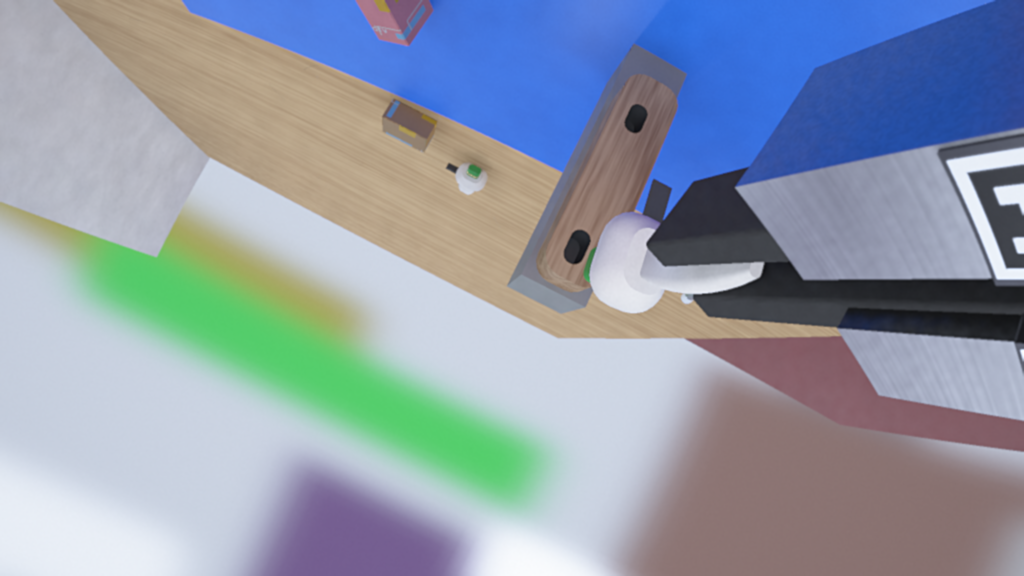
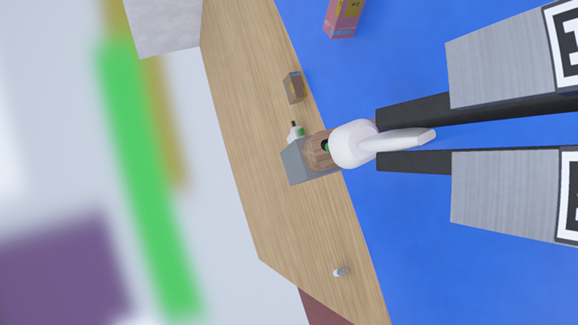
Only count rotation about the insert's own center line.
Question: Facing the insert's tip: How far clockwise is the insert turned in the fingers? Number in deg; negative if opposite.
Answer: +22
